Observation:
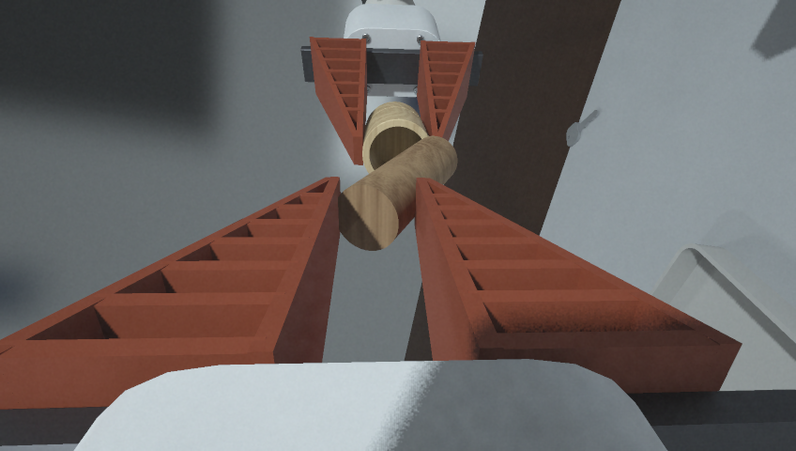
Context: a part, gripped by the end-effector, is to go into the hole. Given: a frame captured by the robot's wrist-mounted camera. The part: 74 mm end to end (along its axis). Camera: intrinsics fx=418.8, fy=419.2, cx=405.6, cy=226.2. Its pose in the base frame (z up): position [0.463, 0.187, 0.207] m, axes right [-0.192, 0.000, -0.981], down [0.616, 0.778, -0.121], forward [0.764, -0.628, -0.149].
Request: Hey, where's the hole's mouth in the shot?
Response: (397, 155)
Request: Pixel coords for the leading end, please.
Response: (434, 159)
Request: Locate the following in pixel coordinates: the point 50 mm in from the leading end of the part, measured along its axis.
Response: (394, 194)
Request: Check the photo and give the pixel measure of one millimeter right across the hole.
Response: 2.1
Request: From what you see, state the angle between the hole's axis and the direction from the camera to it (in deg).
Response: 17°
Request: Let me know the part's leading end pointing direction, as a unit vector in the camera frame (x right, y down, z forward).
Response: [0.34, -0.38, 0.86]
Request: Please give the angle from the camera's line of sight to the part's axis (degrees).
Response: 22°
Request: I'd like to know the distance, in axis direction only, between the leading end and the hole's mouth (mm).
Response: 7.0 mm
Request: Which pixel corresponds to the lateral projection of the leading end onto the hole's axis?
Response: (398, 159)
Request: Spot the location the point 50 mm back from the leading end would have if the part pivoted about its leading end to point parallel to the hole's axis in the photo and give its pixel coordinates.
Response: (451, 201)
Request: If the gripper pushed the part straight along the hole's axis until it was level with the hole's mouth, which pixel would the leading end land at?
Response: (432, 155)
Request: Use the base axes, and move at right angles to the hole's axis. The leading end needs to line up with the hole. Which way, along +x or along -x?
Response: +x
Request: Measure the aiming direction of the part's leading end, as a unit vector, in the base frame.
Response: [0.35, -0.84, -0.42]
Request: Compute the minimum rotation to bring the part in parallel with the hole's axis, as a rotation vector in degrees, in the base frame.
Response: [-21, -10, 2]
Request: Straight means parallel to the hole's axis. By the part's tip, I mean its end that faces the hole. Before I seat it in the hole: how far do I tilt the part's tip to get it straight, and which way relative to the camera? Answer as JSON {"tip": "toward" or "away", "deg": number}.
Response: {"tip": "toward", "deg": 9}
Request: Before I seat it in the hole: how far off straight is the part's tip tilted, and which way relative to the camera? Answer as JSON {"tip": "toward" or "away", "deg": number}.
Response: {"tip": "away", "deg": 9}
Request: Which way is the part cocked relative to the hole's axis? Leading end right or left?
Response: Right
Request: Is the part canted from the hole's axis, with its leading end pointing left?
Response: No
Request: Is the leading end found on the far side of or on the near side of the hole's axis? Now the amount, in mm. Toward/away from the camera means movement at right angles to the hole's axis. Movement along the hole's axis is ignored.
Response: Far side, 4.8 mm
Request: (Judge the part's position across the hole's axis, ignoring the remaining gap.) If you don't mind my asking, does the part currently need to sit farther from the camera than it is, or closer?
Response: closer
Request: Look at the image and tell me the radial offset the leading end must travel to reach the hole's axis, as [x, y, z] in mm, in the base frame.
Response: [2.4, 0.7, 16.3]
